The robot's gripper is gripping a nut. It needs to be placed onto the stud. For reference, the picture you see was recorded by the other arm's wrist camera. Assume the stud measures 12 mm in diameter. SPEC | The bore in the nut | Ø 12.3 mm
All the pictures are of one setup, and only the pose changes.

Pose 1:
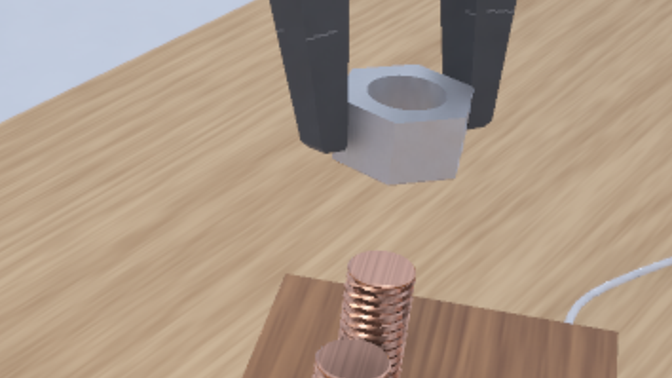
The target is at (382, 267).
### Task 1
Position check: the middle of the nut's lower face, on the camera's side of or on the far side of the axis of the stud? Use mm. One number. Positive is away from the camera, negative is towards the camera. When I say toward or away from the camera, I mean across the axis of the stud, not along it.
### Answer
0.0
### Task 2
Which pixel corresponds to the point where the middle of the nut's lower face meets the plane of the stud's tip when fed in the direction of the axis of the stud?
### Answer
(382, 267)
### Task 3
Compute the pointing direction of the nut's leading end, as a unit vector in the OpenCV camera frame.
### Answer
[-0.05, 0.75, 0.65]
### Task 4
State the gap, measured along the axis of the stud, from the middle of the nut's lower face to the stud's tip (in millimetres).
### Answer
20.7

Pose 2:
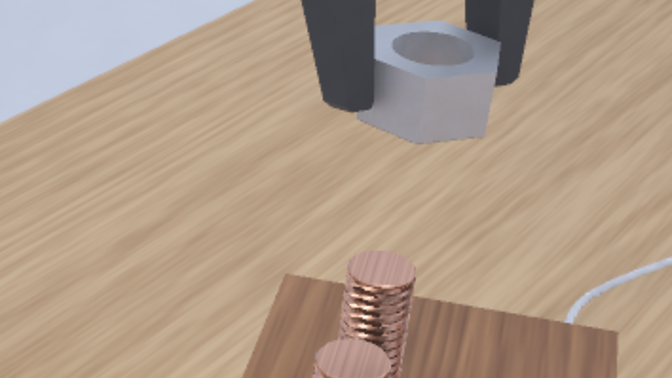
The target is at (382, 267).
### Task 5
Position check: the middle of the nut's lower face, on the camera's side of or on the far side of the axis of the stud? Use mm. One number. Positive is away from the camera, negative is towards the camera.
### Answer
-1.6
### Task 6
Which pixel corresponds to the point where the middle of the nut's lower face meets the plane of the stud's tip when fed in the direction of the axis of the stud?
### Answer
(398, 274)
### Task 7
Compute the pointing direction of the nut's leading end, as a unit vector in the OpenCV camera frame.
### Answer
[-0.05, 0.75, 0.65]
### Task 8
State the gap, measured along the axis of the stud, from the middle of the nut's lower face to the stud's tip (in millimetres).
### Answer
28.6

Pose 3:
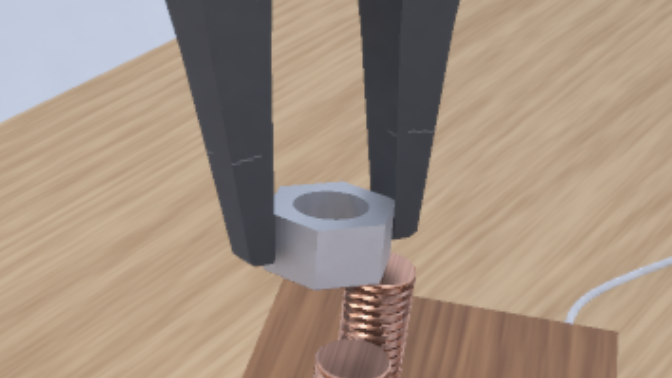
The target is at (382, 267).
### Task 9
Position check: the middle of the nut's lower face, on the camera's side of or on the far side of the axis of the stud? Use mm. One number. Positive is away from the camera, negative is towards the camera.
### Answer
-4.3
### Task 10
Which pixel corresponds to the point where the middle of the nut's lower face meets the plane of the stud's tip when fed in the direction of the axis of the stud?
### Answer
(325, 274)
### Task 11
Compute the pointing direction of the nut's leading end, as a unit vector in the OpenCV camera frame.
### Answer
[-0.02, 0.84, 0.55]
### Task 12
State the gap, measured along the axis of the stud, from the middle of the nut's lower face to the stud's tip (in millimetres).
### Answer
2.0

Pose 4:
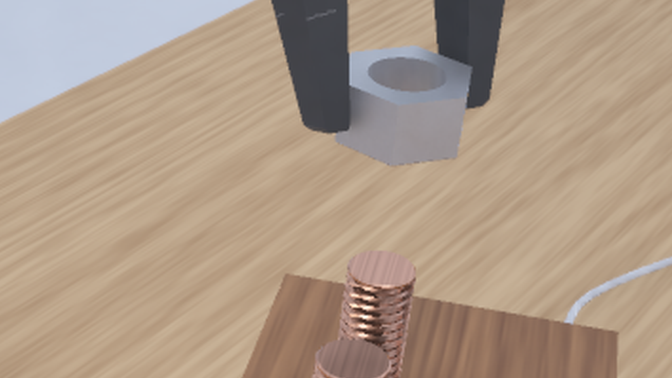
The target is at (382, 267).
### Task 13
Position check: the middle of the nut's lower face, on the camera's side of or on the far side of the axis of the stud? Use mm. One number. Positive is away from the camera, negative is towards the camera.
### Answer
4.9
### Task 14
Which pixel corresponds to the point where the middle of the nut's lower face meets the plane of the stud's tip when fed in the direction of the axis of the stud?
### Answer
(382, 251)
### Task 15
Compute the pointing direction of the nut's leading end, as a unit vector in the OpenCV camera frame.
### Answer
[-0.04, 0.75, 0.66]
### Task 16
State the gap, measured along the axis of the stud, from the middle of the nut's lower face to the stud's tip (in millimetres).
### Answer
21.6

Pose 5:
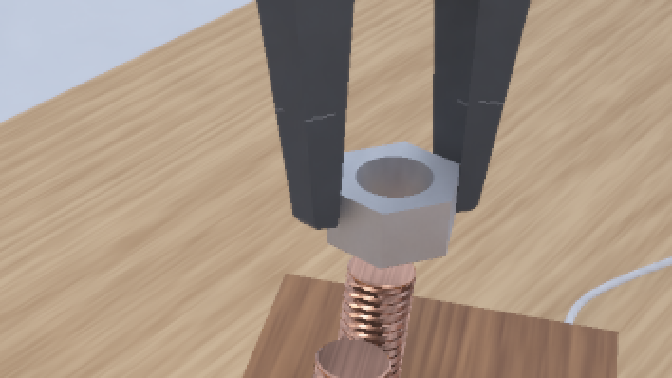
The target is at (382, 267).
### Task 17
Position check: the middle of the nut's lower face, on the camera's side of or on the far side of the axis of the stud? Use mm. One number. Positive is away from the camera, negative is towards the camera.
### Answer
-1.6
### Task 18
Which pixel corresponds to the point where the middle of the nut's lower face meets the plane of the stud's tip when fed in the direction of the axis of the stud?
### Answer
(385, 272)
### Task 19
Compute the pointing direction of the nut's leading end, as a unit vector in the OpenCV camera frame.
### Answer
[0.03, 0.72, 0.69]
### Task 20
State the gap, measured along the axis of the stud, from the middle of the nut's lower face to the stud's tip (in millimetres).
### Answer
7.8

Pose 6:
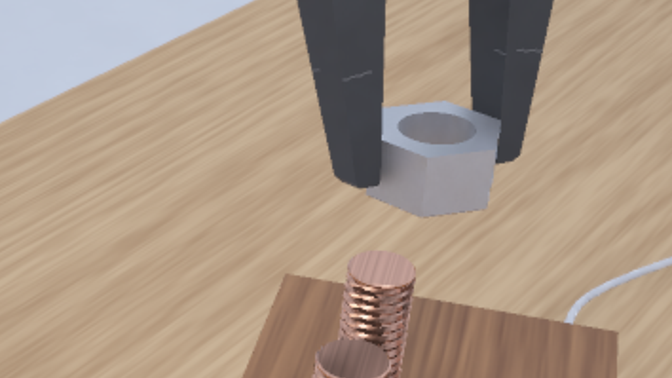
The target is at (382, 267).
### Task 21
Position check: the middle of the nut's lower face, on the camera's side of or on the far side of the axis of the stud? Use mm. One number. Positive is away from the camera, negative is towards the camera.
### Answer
2.7
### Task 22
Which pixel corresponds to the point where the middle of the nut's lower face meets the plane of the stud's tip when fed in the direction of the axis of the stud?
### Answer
(417, 263)
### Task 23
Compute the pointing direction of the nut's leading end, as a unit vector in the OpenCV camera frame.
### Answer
[-0.01, 0.78, 0.62]
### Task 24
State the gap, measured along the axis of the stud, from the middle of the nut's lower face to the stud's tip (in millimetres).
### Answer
14.2

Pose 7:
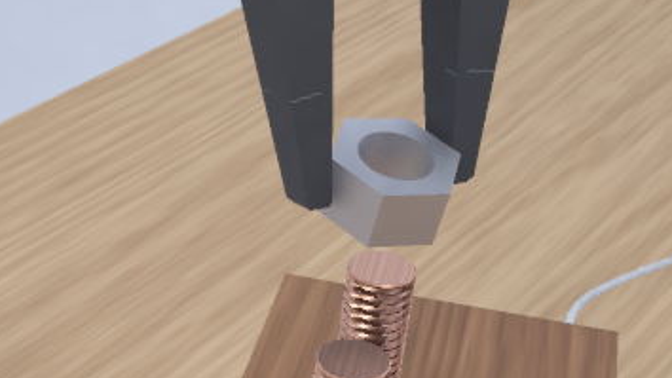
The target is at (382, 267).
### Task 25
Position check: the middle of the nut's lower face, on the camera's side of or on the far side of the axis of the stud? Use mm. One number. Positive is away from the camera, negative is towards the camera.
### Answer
-2.2
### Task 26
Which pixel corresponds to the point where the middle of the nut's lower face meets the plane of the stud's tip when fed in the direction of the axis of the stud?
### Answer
(370, 272)
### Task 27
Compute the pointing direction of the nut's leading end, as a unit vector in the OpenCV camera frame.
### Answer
[-0.17, 0.64, 0.75]
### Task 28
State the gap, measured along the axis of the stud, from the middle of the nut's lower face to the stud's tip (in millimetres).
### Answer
12.1

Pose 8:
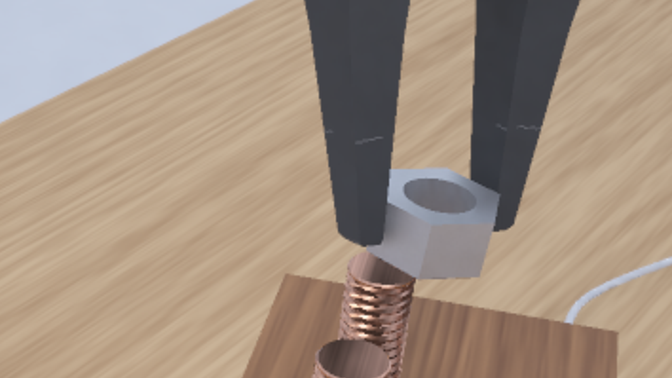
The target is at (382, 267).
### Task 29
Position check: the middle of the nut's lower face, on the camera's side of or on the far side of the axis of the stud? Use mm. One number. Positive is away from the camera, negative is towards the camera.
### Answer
4.7
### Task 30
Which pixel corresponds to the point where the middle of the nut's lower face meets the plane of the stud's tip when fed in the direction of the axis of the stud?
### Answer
(424, 258)
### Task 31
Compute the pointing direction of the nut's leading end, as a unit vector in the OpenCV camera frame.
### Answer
[-0.13, 0.77, 0.62]
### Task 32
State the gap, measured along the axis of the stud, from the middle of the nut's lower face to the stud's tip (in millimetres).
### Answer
1.6
